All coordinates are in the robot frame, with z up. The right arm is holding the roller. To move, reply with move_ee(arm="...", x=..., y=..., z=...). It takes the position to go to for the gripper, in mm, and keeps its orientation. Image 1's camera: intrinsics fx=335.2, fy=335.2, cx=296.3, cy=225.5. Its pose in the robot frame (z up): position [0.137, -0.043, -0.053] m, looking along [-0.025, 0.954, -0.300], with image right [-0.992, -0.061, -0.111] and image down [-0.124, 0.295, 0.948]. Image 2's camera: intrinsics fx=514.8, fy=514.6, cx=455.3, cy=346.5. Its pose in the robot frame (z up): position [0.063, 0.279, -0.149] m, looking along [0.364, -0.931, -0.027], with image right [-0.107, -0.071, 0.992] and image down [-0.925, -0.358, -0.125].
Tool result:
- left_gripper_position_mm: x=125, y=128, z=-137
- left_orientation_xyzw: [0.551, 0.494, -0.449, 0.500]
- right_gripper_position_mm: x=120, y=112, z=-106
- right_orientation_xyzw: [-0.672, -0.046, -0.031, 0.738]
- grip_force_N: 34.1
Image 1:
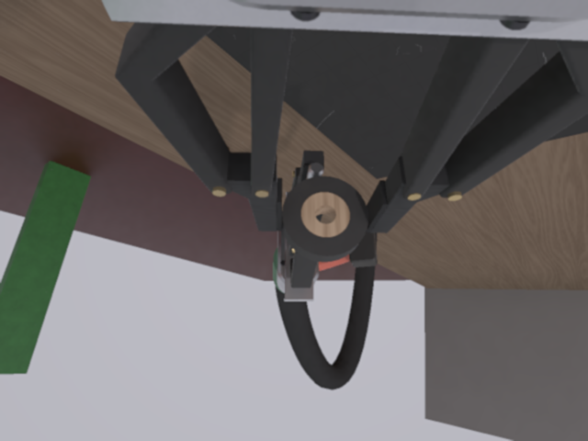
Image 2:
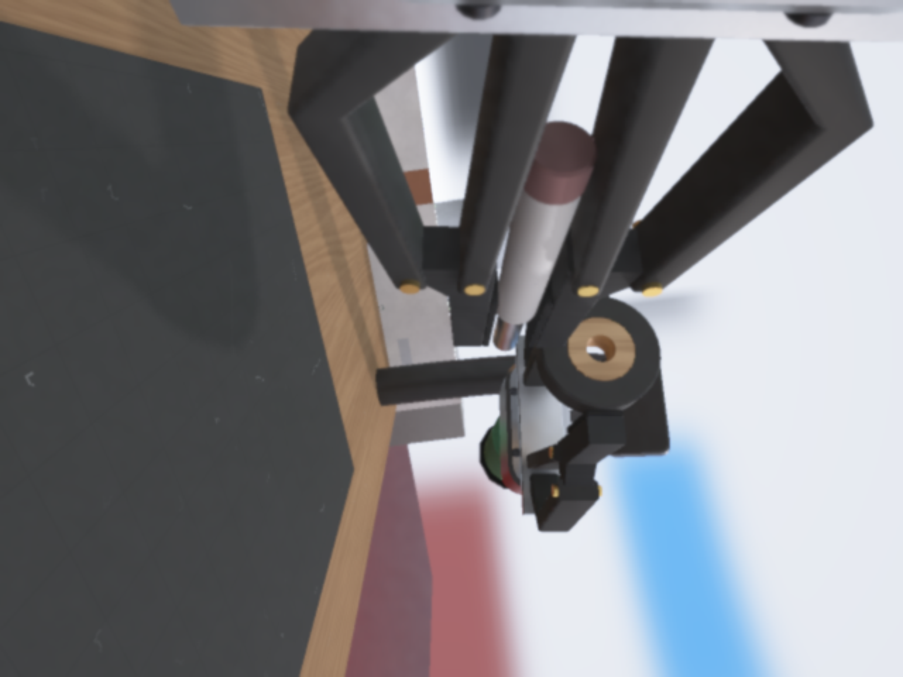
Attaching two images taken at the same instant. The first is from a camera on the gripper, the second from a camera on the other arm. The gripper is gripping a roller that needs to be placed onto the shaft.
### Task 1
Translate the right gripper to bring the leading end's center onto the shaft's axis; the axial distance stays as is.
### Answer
move_ee(arm="right", x=126, y=115, z=-138)

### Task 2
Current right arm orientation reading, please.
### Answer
[-0.672, -0.046, -0.031, 0.738]

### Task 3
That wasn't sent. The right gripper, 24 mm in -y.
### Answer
move_ee(arm="right", x=120, y=88, z=-106)
